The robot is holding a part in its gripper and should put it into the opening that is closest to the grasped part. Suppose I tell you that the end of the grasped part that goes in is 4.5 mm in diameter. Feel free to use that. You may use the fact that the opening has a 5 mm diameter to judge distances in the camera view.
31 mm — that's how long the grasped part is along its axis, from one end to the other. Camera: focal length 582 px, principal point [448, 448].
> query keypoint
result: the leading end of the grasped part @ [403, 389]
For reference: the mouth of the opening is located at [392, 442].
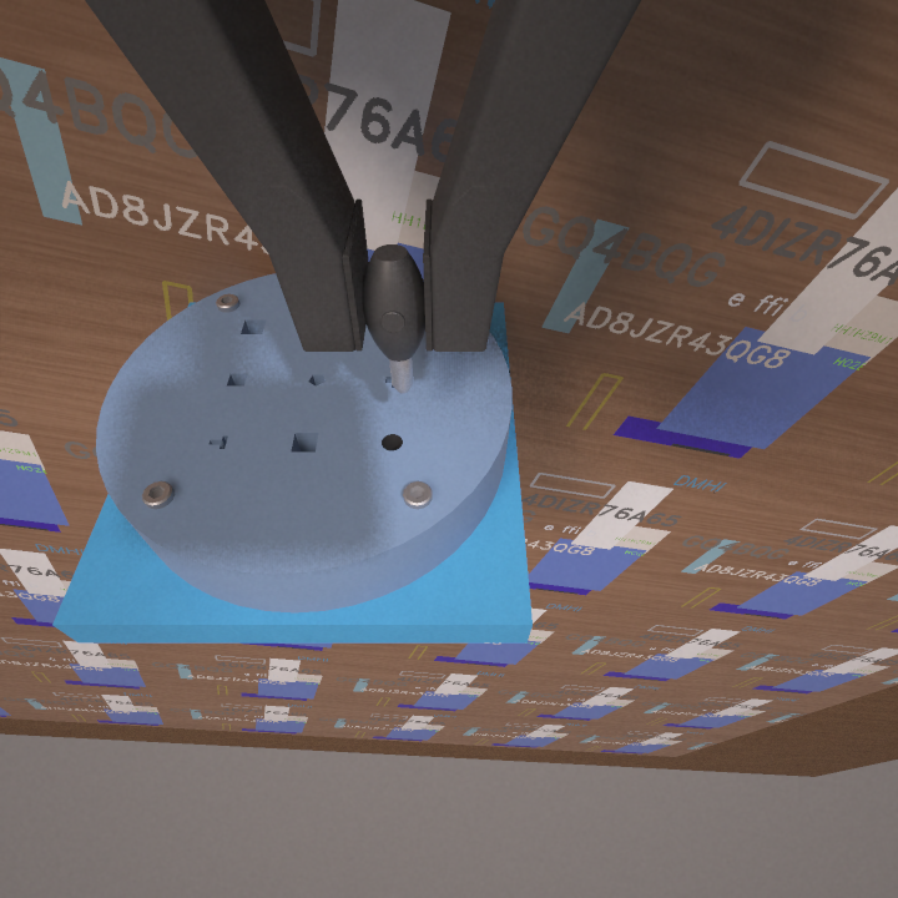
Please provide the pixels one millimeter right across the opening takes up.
4.3
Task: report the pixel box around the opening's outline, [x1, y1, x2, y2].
[381, 434, 402, 450]
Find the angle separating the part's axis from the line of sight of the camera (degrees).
49°
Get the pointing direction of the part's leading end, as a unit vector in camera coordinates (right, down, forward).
[0.01, 0.68, 0.73]
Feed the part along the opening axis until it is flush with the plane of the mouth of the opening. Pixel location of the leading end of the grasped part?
[408, 441]
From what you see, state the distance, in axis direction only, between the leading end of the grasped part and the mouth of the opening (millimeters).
17.5 mm
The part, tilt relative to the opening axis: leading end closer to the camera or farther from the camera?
Closer
